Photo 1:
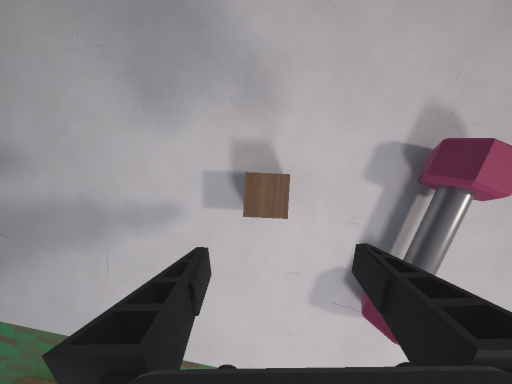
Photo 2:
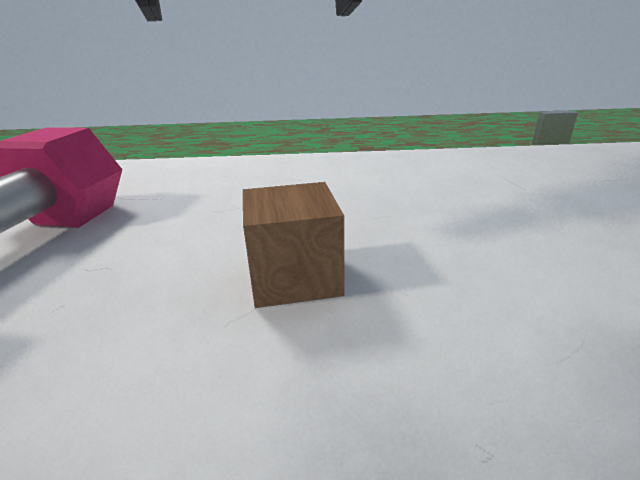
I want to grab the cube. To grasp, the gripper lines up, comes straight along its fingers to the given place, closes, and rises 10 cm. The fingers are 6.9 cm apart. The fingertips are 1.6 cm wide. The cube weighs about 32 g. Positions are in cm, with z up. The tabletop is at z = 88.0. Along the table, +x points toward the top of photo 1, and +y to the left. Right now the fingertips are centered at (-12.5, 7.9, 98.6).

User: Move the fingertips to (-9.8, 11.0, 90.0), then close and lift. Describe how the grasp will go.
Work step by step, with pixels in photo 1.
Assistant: Open fingertips: (200, 192) and (274, 190)
Their height above the table: 2.0 cm
Way in: a finger hits the cube at (279, 207).
Answer: A finger hits the cube on the way in.
